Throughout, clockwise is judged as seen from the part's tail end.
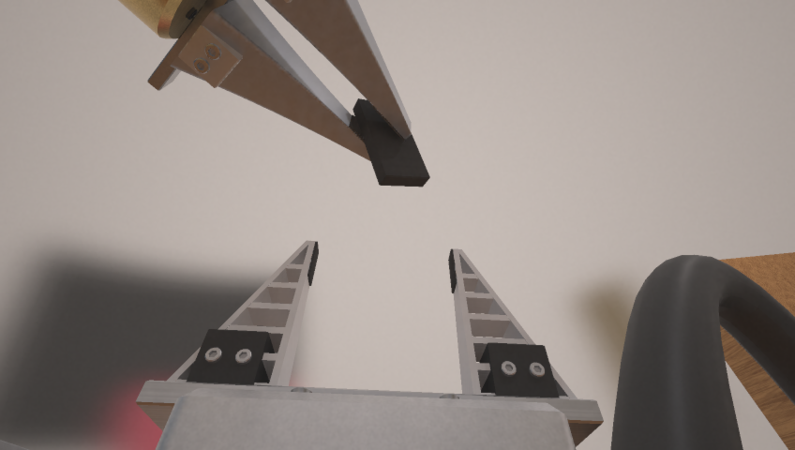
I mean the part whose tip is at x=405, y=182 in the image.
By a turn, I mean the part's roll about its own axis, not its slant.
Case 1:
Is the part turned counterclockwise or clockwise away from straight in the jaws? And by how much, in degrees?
25 degrees clockwise

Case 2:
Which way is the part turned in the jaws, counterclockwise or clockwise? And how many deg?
25 degrees clockwise
